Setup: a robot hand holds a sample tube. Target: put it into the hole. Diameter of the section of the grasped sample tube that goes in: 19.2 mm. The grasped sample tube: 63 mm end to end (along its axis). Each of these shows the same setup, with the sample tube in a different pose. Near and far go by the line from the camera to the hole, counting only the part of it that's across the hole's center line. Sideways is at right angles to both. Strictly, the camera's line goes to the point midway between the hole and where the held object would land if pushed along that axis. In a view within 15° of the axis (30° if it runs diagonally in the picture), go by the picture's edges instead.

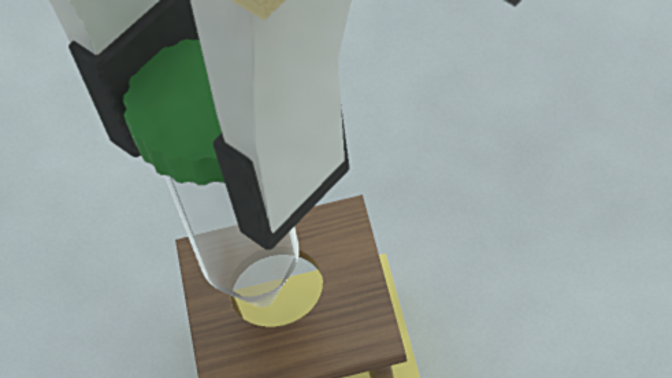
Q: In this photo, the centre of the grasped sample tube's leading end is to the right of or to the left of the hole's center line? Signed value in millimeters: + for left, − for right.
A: 3.2

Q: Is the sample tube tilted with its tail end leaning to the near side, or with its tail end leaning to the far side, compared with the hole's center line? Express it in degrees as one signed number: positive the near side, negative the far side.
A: 4
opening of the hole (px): [275, 285]
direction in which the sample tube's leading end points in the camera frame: [0.02, 0.41, 0.91]

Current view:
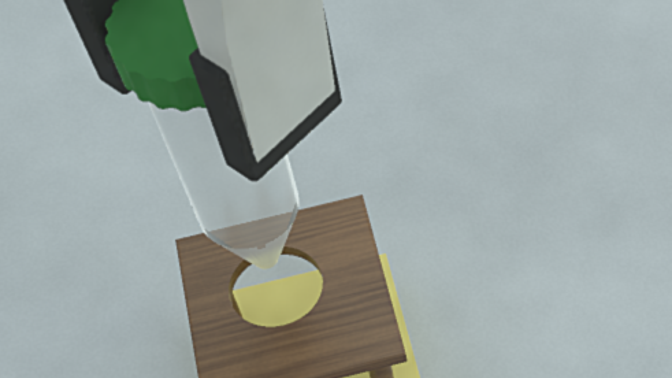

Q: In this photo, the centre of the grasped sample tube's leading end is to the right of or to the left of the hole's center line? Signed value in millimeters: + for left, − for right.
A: 0.0

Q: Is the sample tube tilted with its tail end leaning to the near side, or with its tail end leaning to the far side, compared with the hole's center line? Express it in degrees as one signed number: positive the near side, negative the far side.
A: 0
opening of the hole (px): [275, 285]
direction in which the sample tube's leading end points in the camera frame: [0.07, 0.46, 0.88]

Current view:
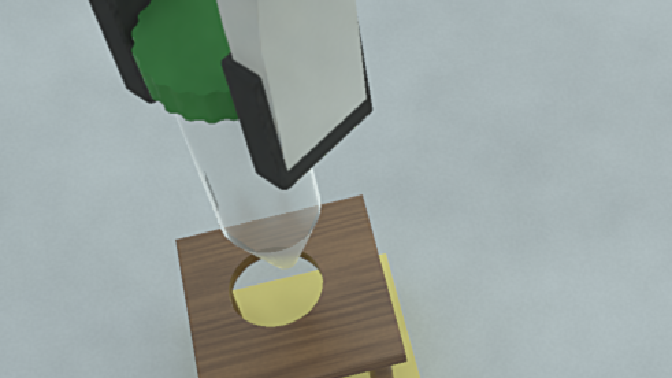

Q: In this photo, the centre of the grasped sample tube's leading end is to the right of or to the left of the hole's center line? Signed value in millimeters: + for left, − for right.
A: -3.6

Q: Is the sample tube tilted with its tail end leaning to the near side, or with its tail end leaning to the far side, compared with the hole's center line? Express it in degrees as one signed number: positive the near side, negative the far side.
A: 2
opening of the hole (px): [275, 285]
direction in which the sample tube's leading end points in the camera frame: [0.06, 0.43, 0.90]

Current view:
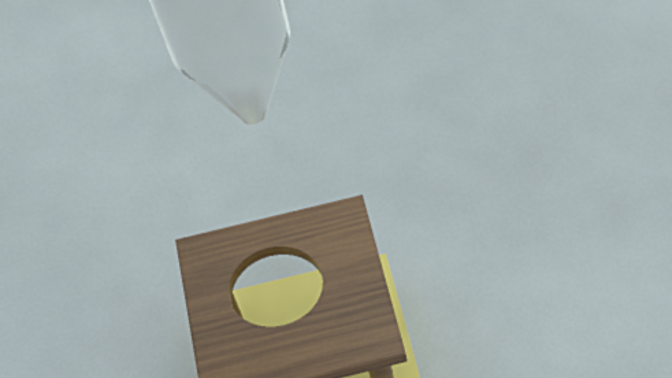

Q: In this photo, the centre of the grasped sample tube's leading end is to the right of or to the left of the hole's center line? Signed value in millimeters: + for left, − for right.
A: -5.9

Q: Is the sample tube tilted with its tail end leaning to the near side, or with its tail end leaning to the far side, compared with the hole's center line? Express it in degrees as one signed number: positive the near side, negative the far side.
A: 0
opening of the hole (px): [275, 285]
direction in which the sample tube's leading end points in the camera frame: [0.08, 0.46, 0.89]

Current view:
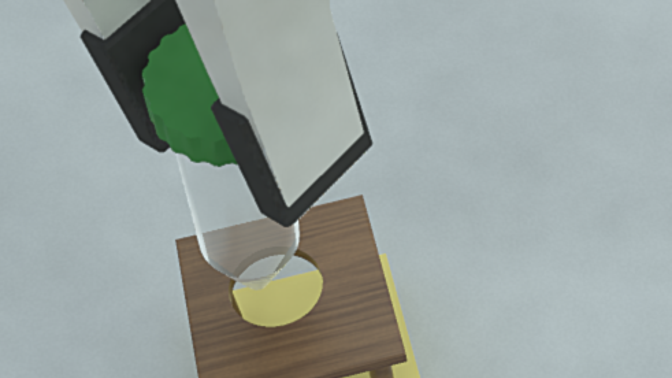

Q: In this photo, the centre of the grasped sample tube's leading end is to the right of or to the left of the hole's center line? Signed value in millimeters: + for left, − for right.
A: 3.1

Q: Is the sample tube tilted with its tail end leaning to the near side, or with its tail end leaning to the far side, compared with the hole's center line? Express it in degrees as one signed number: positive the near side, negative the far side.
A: 6
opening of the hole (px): [275, 285]
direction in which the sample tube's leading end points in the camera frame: [-0.05, 0.40, 0.91]

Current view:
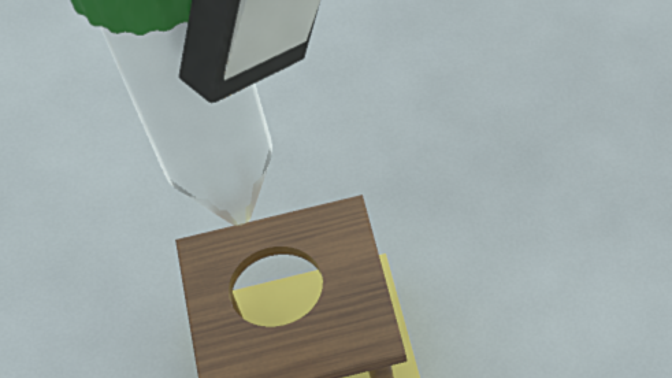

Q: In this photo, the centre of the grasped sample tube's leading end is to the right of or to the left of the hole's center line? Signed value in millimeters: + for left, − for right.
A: 2.1

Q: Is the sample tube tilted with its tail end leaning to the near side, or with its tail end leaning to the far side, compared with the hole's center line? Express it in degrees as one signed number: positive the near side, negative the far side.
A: 0
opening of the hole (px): [275, 285]
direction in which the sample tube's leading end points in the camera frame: [0.07, 0.46, 0.88]

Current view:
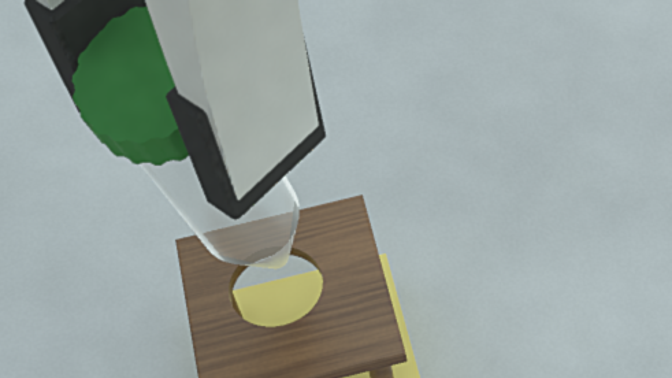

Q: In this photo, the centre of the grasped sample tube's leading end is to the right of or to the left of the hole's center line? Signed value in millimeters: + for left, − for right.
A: -2.1

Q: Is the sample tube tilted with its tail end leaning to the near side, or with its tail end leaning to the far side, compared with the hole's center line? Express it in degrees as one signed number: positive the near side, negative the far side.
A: 6
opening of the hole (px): [275, 285]
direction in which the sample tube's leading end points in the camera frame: [0.18, 0.32, 0.93]
